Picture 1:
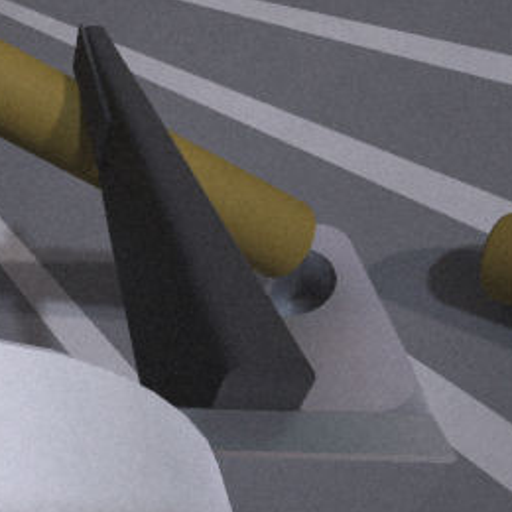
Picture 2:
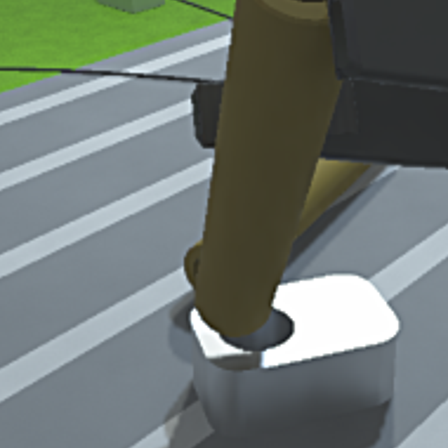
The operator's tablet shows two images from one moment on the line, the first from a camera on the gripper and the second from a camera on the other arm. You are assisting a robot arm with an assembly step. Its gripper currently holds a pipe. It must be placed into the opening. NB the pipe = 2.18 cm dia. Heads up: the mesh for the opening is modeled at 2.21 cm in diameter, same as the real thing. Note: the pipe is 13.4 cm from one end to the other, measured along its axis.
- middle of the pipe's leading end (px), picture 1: (283, 238)
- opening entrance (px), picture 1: (289, 279)
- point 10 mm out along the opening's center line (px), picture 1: (277, 254)
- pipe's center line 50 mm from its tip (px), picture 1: (118, 151)
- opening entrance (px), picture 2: (256, 327)
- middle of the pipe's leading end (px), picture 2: (234, 299)
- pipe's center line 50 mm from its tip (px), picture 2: (253, 213)
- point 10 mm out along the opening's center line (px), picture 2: (256, 297)
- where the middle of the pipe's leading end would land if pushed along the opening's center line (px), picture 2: (234, 325)
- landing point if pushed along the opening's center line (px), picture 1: (294, 260)
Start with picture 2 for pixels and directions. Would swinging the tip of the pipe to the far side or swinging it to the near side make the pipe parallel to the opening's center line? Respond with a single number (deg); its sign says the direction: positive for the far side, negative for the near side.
-32.6
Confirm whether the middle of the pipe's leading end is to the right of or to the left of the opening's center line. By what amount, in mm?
left, 6.1 mm
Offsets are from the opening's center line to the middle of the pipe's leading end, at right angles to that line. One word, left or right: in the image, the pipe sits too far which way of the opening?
left
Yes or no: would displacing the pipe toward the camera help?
Yes
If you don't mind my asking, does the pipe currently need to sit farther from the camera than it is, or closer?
closer
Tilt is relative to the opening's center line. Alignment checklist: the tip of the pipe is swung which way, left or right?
left
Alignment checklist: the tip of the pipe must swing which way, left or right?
right
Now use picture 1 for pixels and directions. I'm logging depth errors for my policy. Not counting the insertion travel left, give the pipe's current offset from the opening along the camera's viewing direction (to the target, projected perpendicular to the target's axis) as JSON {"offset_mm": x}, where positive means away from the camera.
{"offset_mm": 5.4}
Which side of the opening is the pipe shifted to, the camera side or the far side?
The far side, 5.4 mm.
